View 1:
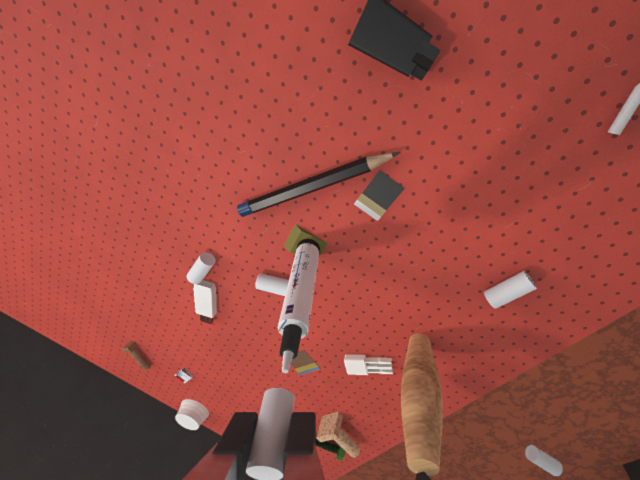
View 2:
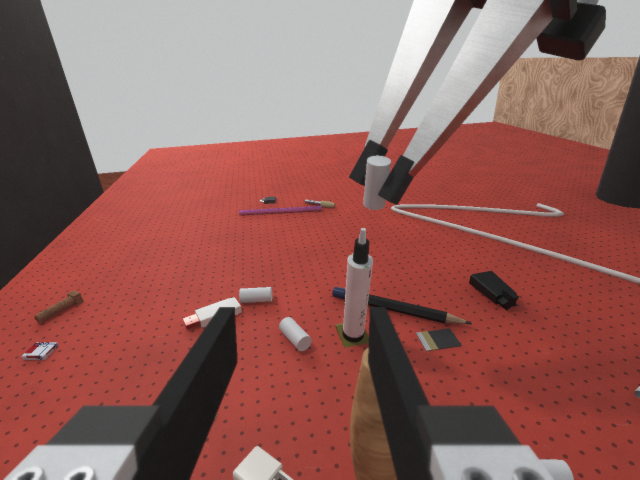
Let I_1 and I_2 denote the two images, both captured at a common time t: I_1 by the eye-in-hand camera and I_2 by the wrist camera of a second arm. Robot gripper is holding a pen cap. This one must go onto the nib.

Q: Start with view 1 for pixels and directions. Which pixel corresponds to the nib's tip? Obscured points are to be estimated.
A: (285, 371)

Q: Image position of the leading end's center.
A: (279, 395)

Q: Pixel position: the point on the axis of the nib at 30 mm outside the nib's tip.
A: (272, 435)

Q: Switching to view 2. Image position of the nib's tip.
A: (363, 229)

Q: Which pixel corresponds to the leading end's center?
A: (374, 204)

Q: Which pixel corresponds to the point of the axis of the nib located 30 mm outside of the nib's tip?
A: (367, 188)

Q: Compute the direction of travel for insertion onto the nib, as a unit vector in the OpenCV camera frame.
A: [0.00, 0.79, 0.62]

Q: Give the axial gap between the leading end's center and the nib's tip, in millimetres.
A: 17

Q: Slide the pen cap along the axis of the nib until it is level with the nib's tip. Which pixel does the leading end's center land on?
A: (371, 225)

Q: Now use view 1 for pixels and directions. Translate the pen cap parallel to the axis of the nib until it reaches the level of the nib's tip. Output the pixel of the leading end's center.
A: (285, 363)

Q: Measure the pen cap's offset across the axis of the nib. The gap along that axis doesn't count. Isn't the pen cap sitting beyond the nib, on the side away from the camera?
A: No

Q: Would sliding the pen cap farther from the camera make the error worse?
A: No

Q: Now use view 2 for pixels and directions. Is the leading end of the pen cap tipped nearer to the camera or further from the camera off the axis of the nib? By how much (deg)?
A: 0 degrees
